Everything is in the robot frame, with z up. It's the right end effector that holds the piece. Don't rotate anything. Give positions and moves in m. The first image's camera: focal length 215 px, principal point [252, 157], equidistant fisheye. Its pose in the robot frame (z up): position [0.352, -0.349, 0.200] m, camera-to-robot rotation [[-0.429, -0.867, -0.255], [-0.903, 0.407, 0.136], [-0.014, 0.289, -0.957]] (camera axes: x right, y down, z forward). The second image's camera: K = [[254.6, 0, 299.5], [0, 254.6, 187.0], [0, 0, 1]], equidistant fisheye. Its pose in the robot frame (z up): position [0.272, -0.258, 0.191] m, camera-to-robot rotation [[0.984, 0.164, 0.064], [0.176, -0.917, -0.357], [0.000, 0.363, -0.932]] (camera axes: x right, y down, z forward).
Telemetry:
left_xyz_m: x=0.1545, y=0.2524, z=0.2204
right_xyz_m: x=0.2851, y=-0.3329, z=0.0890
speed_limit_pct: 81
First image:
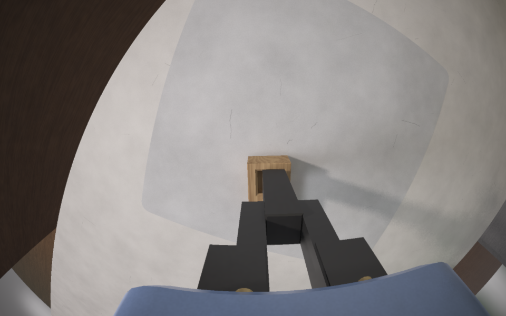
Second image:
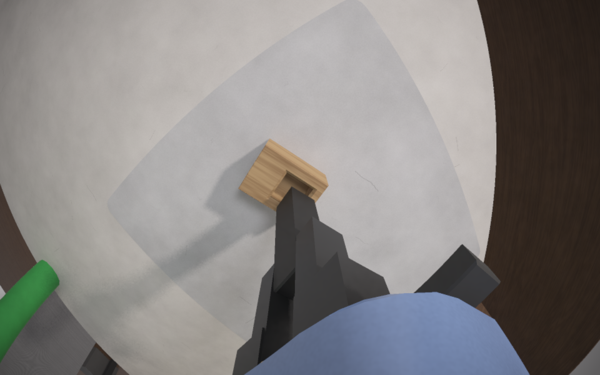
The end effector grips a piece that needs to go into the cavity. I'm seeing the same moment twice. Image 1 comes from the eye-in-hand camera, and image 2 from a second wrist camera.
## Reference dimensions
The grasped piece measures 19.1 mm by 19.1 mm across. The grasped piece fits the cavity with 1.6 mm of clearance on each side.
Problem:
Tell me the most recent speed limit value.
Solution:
81%
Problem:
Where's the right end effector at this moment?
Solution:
x=0.2851, y=-0.3329, z=0.0890
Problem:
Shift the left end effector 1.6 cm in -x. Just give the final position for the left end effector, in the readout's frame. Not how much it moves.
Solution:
x=0.1385, y=0.2524, z=0.2204
